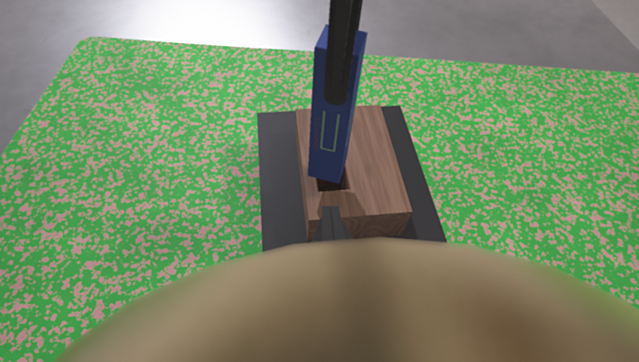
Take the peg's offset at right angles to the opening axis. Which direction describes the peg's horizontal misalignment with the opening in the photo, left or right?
Left
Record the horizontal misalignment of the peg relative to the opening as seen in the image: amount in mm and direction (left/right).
3.2 mm left
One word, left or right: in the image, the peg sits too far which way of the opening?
left
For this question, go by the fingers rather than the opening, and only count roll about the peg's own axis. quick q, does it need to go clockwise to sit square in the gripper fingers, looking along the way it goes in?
no
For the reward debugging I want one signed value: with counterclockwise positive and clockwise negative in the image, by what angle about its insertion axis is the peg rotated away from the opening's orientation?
-22°
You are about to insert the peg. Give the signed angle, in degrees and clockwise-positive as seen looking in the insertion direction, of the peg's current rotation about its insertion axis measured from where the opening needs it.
+22°
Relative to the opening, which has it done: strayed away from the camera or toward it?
toward
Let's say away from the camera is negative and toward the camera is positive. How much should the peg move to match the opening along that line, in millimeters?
-2.8 mm
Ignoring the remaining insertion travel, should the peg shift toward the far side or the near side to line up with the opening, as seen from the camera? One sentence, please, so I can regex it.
It should shift toward the far side.
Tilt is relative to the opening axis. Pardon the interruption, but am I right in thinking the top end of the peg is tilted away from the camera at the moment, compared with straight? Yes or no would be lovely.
Yes
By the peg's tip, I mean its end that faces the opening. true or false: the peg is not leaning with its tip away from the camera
true
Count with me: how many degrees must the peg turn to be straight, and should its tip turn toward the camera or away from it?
2 degrees, away from the camera.
